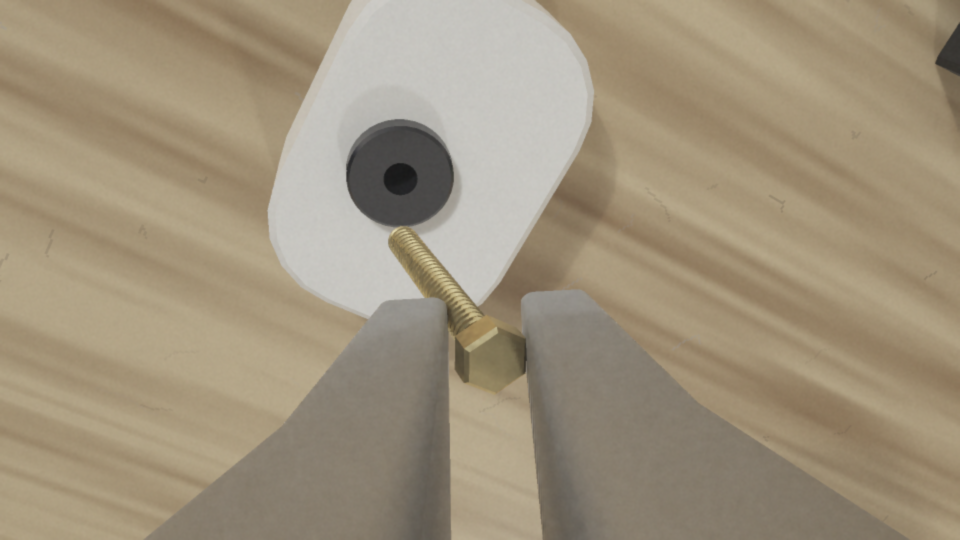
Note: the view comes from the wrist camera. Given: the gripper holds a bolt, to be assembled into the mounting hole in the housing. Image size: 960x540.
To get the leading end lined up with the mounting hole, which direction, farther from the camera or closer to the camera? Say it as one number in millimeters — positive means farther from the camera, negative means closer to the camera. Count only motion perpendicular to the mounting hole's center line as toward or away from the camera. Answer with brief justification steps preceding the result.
Leading end at [402, 240], mounting hole at [400, 179]
Gap along the axis ≈ 19.6 mm
Pushed straight in, it lands at [395, 170]
Its miss has a component of 9.5 px closer to the camera
Scale that way ≈ 8.32 px/mm
Offset = 9.5 / 8.32 = 1.1 mm
Final answer: 1.1
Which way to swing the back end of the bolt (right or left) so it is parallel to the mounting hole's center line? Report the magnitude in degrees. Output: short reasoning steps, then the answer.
Leading end at [402, 240]
20 mm back along its center line: [471, 330]
If it were straight, that would be at [413, 349]
The difference has a component of 59.9 px right
At about 13.39 px/mm, that's 59.9 / 13.39 = 4.5 mm
Its back end leans asin(4.5 / 20) = 13° that way, so its leading end points left
Final answer: left, 13 degrees
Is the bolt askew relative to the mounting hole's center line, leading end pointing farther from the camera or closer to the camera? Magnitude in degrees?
farther, 2 degrees
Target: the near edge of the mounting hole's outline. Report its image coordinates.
[398, 163]
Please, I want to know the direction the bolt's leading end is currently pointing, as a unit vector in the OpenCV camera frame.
[-0.33, -0.37, 0.87]
